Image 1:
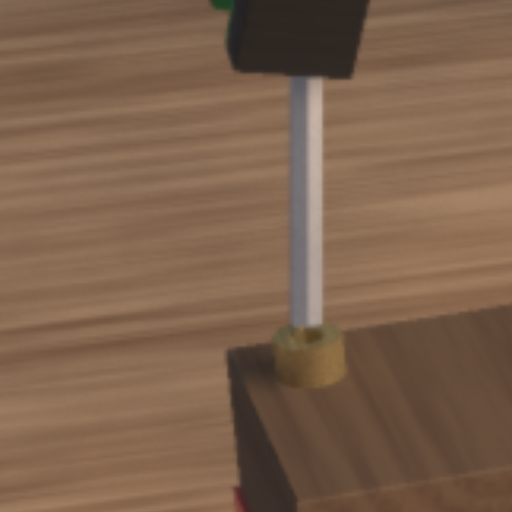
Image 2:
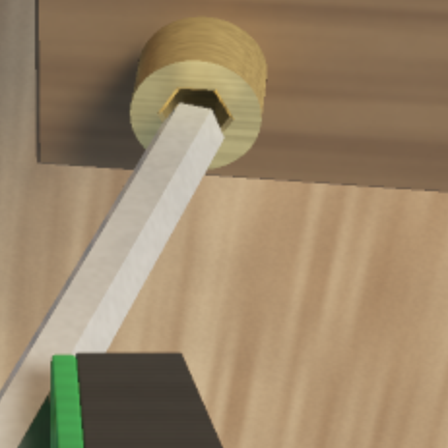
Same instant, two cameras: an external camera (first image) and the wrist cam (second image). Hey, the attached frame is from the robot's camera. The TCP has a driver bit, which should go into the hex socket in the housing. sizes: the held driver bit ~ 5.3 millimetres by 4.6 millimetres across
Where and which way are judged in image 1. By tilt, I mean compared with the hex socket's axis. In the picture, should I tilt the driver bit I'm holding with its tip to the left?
No

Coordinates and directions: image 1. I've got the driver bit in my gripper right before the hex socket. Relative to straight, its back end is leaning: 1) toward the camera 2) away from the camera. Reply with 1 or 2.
2
